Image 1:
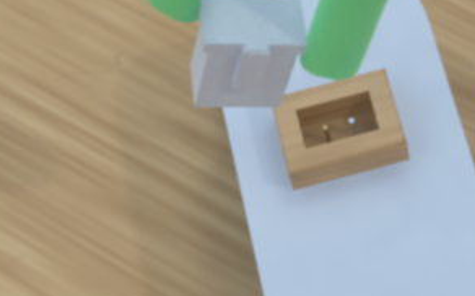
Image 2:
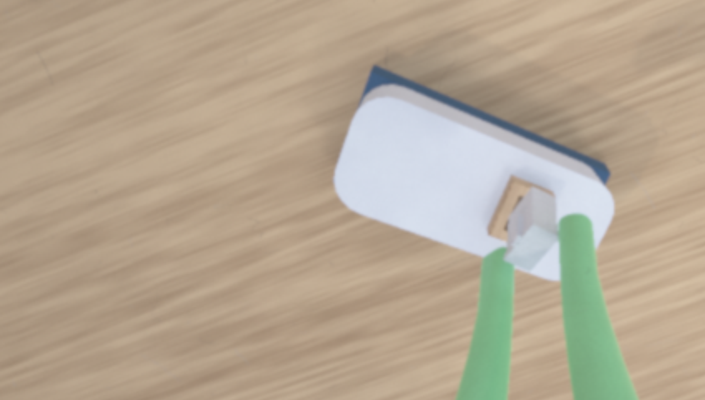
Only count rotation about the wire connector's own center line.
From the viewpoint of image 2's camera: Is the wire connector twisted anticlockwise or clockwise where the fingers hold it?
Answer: anticlockwise
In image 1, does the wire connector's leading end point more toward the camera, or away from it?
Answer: away
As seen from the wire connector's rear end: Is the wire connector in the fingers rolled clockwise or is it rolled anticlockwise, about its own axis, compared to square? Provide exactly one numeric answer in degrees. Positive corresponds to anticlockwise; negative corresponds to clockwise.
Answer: 26
